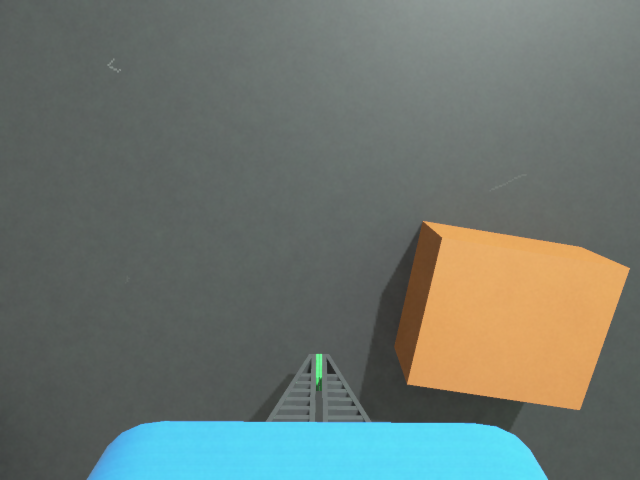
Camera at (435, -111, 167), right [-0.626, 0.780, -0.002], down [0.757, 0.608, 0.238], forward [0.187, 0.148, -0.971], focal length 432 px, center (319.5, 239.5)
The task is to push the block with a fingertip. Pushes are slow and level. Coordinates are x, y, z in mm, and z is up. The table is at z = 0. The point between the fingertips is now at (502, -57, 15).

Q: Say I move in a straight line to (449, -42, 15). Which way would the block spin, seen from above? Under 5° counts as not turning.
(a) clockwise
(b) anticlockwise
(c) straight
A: a
